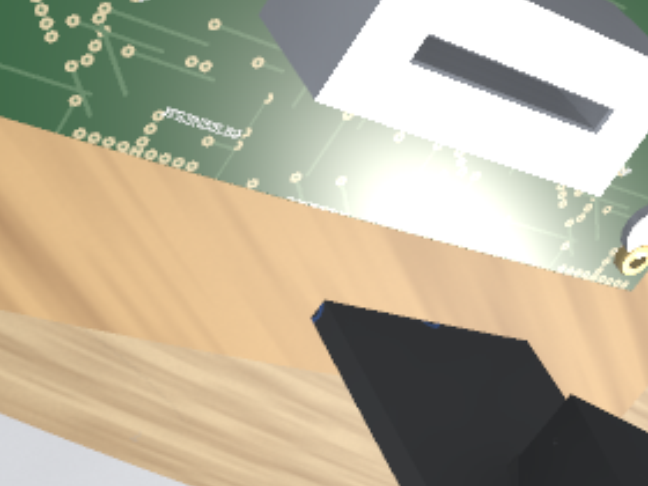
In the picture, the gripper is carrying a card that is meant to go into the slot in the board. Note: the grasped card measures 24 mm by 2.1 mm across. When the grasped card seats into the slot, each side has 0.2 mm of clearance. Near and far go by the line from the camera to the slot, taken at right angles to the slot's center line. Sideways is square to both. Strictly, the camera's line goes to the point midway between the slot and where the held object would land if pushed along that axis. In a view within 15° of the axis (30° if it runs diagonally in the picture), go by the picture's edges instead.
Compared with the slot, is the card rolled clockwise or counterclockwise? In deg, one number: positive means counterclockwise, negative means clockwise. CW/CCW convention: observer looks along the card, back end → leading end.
0
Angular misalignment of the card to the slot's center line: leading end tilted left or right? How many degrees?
Right, 1°
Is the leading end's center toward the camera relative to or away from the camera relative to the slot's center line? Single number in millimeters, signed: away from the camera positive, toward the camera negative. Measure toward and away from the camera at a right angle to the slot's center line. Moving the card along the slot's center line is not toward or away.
3.3
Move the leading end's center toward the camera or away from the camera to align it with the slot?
Toward
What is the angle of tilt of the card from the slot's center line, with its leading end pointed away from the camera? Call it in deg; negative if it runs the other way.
-1
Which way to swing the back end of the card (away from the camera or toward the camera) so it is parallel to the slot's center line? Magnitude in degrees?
Toward, 1°
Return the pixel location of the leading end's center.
[425, 329]
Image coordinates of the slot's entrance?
[519, 87]
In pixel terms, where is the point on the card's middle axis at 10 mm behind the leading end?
[477, 415]
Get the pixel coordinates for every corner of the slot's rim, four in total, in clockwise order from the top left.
[429, 37], [611, 111], [596, 131], [413, 60]
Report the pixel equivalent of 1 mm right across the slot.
11.1
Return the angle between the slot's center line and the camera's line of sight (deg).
47°
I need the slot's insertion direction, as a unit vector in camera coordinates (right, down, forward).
[-0.40, -0.53, 0.75]
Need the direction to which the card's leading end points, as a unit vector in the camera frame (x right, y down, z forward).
[-0.39, -0.56, 0.73]
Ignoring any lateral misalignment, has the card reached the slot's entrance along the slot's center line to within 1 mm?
No
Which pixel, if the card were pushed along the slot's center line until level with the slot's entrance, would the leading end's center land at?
[363, 233]
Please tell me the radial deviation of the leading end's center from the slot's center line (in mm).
19.4 mm
